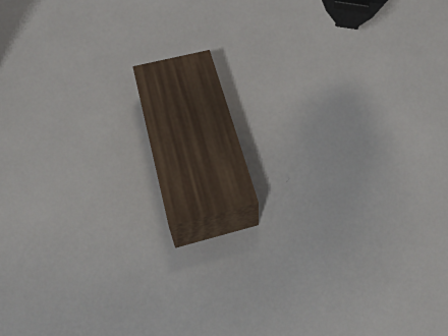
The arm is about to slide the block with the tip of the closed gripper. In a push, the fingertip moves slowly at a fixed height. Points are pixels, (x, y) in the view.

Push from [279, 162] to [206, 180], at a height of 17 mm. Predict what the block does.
It slides, and turns clockwise by about 30° (seen from above).
